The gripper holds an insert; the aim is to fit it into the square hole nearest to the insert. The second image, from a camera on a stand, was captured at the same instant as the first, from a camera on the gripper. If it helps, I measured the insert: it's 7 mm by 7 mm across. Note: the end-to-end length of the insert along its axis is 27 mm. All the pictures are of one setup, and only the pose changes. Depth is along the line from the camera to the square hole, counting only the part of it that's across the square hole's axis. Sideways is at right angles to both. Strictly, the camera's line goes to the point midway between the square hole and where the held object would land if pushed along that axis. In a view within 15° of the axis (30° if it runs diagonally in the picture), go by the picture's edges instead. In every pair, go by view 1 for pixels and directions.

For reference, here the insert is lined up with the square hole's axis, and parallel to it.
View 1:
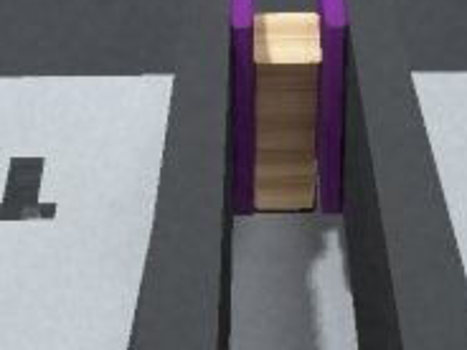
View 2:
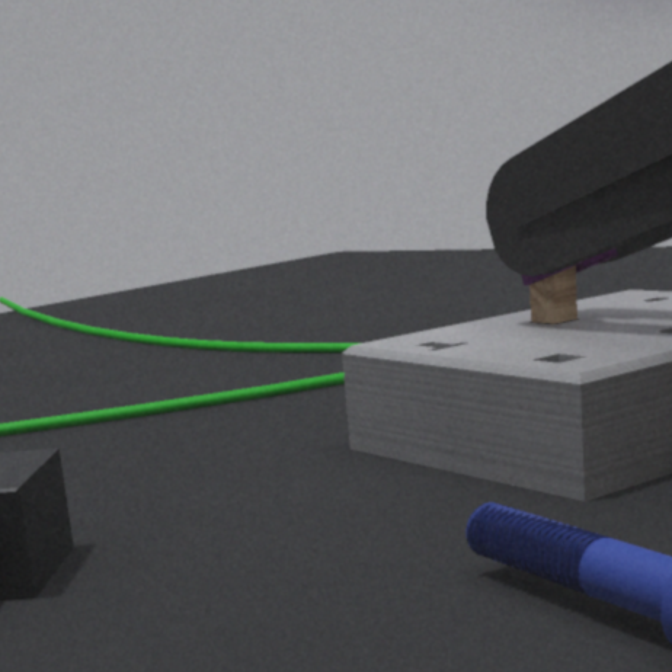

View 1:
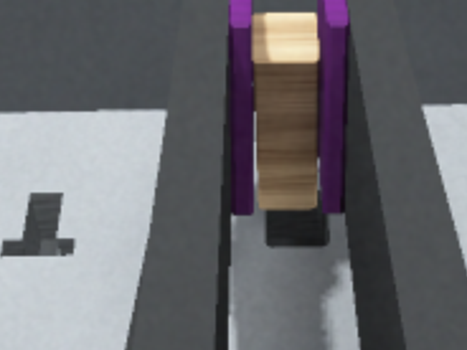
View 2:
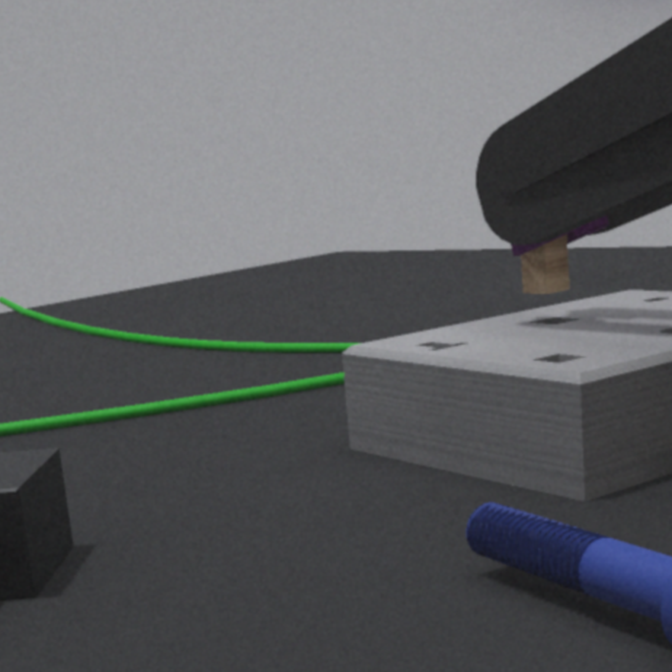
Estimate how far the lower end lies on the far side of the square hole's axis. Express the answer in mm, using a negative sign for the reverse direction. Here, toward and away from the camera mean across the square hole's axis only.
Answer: 0.7

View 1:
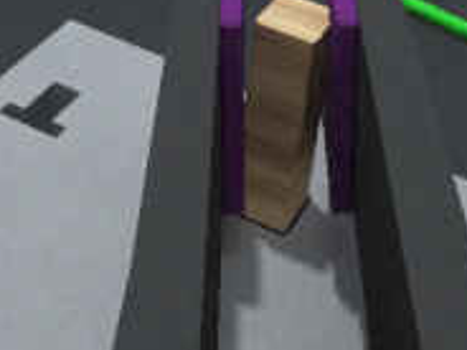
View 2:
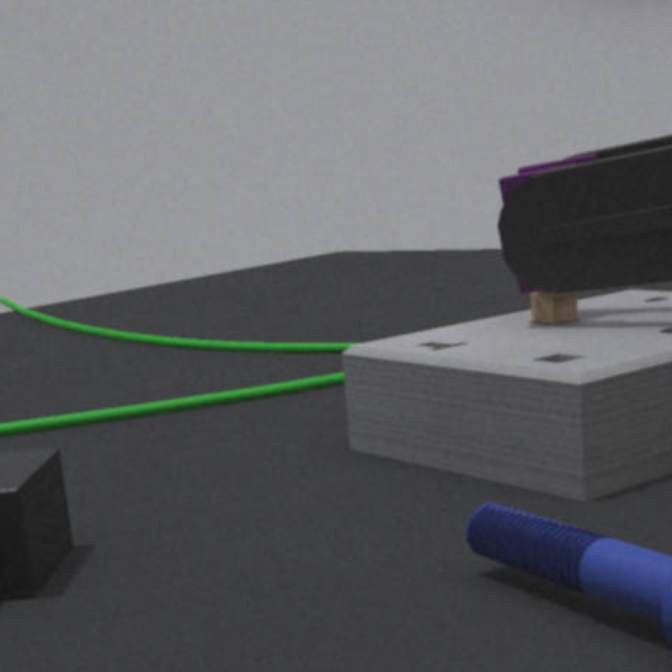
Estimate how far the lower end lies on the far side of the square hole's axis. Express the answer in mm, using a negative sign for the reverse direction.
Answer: -0.1

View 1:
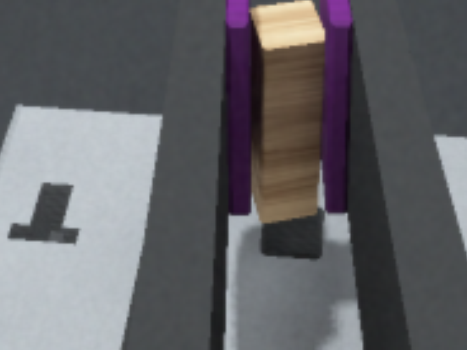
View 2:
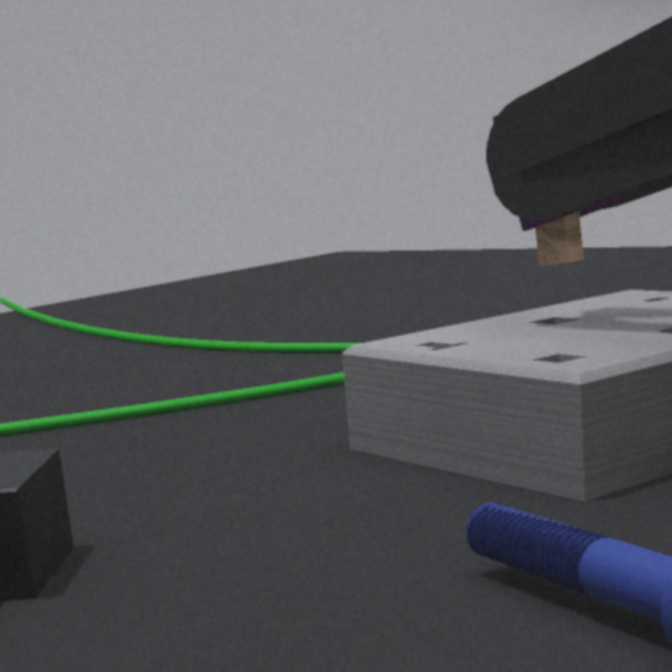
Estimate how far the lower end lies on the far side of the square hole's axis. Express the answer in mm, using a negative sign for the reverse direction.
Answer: -3.8

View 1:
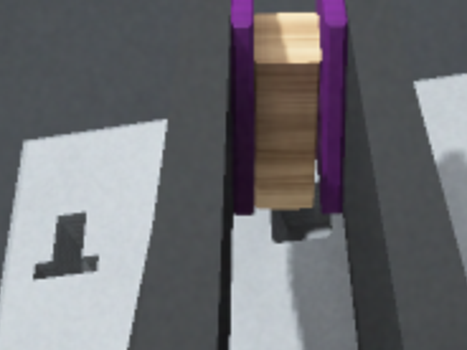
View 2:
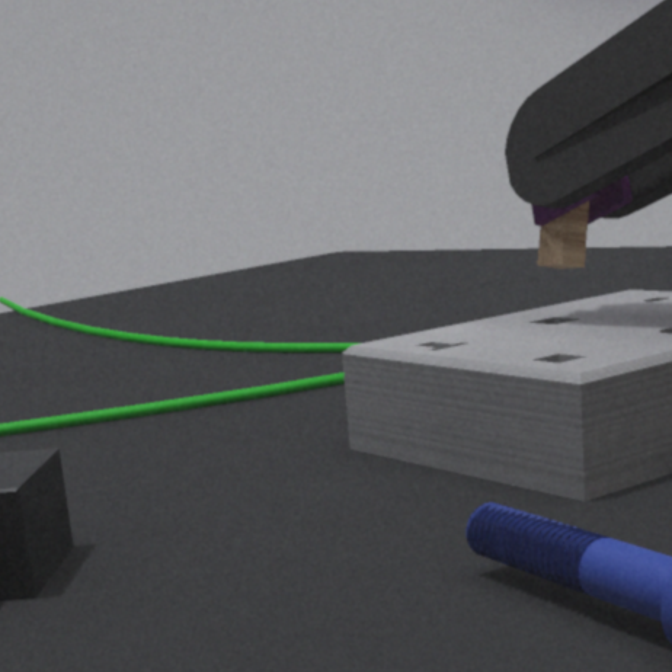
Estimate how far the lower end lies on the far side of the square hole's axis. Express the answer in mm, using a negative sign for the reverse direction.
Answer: -2.2
